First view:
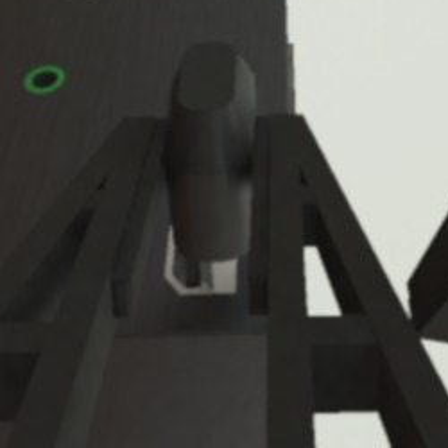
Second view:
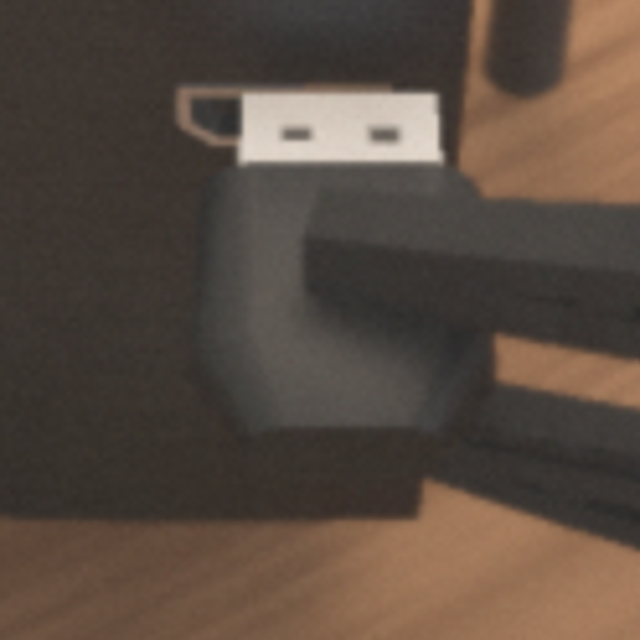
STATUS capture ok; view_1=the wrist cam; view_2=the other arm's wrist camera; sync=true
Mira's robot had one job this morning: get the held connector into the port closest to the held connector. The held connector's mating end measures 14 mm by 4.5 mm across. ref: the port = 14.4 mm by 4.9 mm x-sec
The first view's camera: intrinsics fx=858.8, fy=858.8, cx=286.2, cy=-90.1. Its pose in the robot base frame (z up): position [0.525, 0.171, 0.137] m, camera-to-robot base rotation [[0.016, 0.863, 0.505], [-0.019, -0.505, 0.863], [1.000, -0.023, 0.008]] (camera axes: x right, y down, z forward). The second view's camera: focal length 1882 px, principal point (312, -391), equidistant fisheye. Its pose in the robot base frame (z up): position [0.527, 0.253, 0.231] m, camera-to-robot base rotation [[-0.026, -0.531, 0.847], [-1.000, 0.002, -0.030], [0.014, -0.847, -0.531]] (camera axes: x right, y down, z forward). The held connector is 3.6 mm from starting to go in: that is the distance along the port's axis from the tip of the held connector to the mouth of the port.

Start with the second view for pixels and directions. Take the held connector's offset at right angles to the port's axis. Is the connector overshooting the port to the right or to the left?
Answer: right
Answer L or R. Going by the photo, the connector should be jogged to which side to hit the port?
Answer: L
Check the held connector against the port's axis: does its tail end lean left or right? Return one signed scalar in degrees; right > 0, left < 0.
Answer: -1
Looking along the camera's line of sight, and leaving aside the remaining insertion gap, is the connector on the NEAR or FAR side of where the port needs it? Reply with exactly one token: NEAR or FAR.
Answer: NEAR
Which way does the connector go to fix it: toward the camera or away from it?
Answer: Away from the camera, 4 mm.
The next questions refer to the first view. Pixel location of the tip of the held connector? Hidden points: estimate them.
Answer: (220, 248)
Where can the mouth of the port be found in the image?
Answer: (192, 242)
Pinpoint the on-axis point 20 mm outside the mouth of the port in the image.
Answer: (181, 138)
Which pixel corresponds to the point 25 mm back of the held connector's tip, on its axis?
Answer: (210, 105)
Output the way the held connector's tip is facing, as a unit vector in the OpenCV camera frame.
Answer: [0.01, 0.87, 0.49]
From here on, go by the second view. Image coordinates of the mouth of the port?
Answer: (284, 116)
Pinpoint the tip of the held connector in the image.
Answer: (338, 112)
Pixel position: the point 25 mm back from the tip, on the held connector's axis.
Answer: (344, 393)
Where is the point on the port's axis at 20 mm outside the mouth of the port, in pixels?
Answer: (289, 328)
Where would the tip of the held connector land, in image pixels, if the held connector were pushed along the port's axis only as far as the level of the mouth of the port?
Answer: (336, 77)
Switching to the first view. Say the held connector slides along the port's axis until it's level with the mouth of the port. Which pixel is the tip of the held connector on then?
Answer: (222, 265)
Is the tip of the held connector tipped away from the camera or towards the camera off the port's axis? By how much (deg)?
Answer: Towards, 1°
